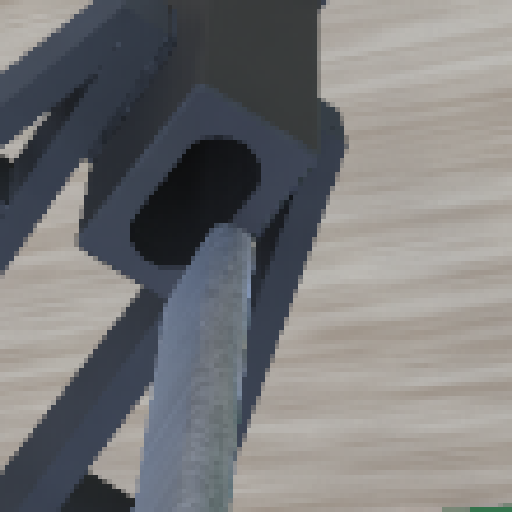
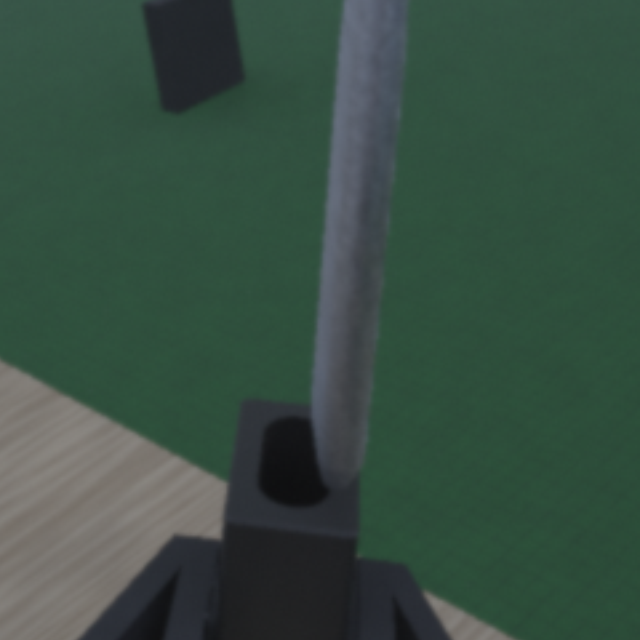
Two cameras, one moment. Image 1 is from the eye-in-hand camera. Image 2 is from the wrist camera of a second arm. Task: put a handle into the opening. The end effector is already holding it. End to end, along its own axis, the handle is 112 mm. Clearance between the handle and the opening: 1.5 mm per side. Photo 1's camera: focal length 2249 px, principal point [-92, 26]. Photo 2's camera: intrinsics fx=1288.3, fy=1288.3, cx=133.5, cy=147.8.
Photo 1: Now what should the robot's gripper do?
Roll the handle 7° clockwise, as seen from its tail end. Shift the handle 1.9 mm left and 4.1 mm toward the camera. Then guide it straight in.
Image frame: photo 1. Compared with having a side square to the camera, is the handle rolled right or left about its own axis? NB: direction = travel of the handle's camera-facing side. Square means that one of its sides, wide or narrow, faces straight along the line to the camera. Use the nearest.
Right
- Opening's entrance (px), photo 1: [194, 203]
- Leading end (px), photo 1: [211, 255]
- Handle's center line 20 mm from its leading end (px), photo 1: [195, 388]
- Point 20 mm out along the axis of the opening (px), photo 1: [181, 327]
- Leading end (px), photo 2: [333, 464]
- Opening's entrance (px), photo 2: [295, 459]
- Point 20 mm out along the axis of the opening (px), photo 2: [310, 286]
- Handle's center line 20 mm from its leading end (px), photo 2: [349, 289]
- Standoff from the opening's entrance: 1.9 mm
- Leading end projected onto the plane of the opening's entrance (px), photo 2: [332, 480]
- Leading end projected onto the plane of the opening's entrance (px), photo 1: [212, 244]
